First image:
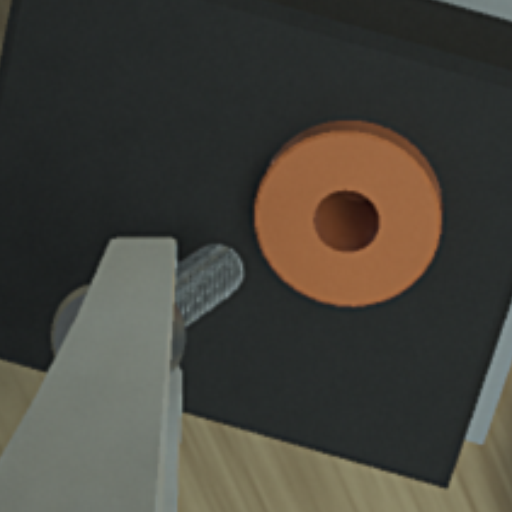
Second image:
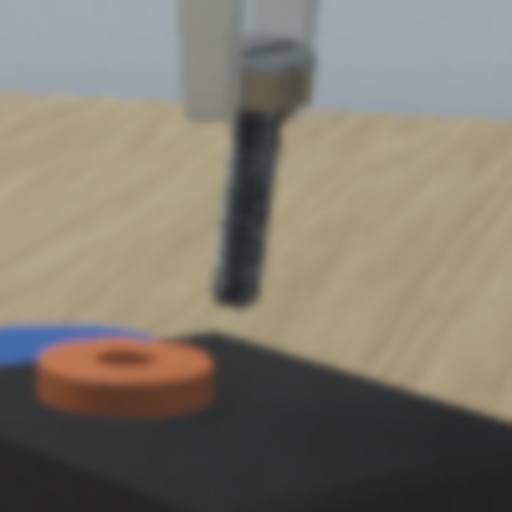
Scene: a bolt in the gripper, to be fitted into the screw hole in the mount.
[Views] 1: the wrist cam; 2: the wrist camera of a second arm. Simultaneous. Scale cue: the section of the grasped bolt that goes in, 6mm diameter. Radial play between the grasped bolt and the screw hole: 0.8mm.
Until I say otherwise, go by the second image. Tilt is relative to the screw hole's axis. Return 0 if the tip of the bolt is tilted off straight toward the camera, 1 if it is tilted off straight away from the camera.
1
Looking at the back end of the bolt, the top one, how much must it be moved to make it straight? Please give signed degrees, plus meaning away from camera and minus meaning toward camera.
+12°
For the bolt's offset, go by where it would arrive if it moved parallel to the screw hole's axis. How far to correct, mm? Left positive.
12.4 mm
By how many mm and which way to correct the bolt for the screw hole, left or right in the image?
12.4 mm left
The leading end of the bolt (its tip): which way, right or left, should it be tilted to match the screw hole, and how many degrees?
Right, 3°
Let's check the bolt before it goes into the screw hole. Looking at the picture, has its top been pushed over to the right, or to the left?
Right
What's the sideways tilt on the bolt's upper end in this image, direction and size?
Right, 3°
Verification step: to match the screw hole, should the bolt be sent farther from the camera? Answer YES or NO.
YES
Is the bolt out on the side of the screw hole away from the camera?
No
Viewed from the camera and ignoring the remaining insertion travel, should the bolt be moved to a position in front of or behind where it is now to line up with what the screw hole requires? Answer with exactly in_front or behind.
behind
